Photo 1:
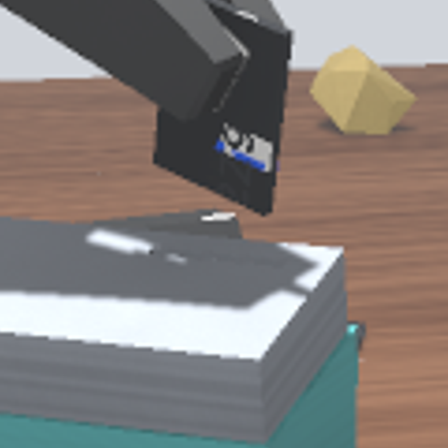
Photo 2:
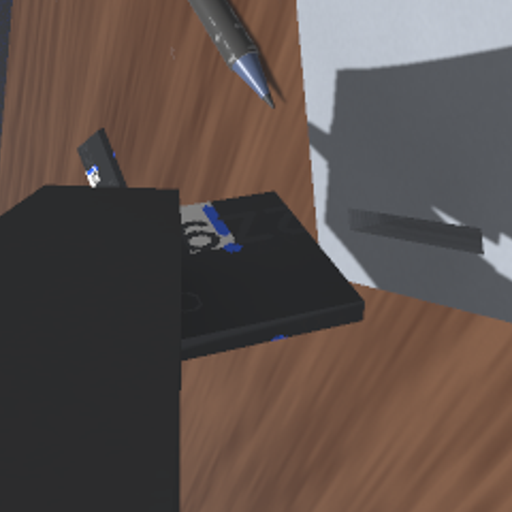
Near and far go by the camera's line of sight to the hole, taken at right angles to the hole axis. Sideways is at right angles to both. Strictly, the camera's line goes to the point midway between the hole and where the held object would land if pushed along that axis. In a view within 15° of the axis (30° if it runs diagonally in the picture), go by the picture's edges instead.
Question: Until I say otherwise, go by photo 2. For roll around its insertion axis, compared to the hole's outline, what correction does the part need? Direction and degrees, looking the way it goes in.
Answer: Counterclockwise 19.2°

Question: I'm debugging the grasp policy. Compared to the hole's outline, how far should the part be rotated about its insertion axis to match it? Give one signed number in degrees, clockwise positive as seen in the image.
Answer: -19.2°

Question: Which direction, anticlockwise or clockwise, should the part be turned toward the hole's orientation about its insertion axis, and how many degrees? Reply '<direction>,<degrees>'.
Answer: anticlockwise,19.2

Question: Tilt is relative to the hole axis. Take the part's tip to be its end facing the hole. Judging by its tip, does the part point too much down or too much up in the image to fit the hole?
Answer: down

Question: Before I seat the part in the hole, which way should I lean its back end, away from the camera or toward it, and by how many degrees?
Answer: Toward the camera, by 9.9 degrees.

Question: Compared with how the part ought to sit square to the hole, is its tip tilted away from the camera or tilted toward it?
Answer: Toward it

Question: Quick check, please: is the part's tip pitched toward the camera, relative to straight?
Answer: Yes
